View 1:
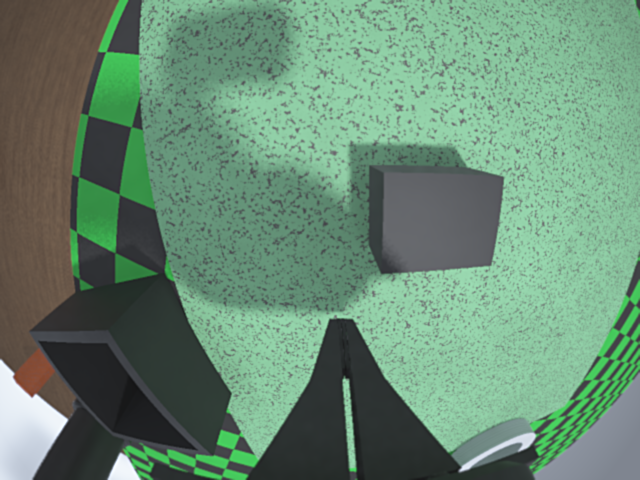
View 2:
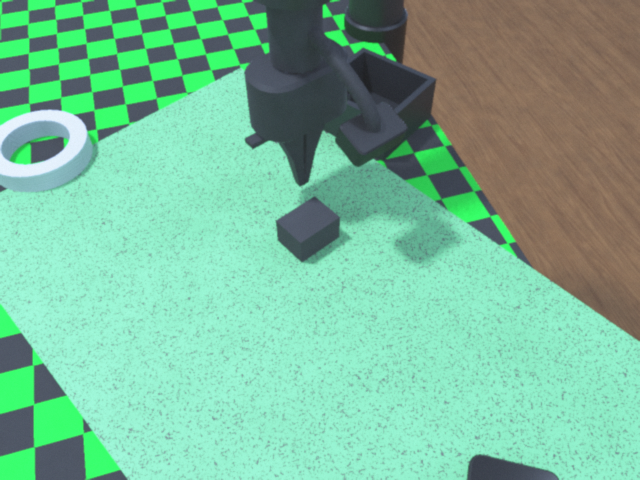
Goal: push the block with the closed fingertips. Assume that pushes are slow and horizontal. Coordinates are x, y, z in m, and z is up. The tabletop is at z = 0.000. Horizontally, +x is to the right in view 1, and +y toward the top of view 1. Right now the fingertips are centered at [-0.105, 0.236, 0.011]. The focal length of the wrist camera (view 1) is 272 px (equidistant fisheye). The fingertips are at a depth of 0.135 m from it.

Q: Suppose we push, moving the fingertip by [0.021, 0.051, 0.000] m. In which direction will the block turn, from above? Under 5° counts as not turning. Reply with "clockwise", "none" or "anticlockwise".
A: clockwise

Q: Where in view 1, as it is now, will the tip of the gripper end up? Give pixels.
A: [391, 227]

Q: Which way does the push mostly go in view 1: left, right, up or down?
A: up

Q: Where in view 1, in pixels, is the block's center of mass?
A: [432, 213]

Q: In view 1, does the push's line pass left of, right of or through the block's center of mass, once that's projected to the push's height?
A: Left of it

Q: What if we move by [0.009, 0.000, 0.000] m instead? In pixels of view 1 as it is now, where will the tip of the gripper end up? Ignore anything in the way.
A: [357, 322]

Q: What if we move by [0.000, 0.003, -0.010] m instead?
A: [339, 307]

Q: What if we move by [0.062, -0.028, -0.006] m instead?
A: [435, 347]

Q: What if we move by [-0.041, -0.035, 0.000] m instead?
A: [268, 366]

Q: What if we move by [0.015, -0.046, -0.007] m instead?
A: [360, 371]

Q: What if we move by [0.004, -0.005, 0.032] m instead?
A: [353, 375]
